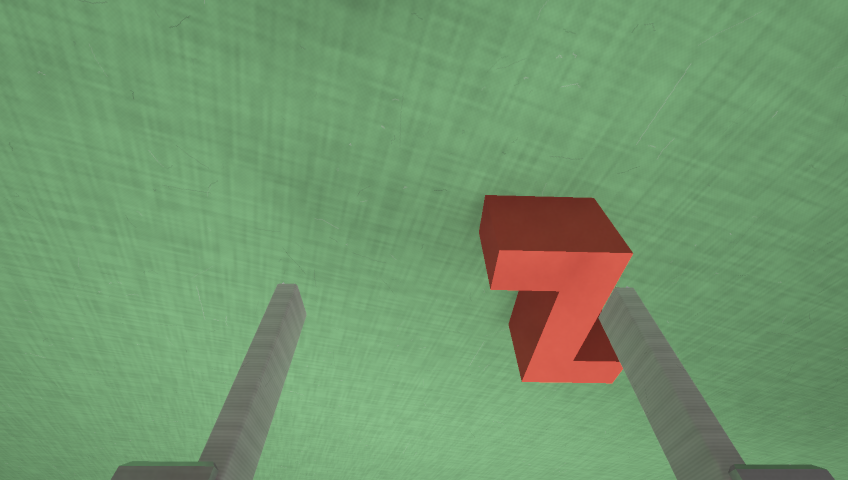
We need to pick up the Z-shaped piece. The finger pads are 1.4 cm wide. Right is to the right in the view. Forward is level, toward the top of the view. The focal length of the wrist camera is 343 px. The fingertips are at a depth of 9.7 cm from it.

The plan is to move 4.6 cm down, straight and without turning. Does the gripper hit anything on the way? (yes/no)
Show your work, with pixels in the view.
Path of the gripper's tip: (454, 298) to (446, 206)
Height above the table: 4.9 cm to 0.2 cm
After 1.6 cm, a finger hits the Z-shaped piece at (601, 252).
Answer: yes

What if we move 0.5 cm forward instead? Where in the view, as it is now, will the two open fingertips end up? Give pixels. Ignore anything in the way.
(300, 285) and (609, 289)
